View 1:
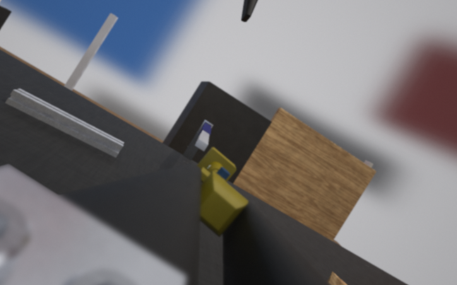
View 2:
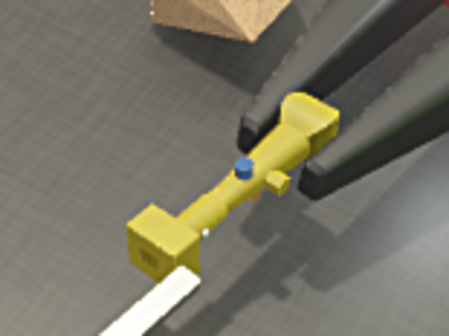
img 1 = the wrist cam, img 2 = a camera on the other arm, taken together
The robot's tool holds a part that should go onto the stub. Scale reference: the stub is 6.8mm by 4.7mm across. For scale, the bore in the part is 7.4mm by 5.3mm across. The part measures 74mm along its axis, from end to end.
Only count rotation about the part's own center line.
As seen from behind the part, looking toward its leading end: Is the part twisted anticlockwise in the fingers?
No

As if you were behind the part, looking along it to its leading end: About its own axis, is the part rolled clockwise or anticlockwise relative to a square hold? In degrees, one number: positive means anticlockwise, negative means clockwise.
-8

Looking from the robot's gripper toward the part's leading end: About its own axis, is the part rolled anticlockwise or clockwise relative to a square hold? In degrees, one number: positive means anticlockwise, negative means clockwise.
-8
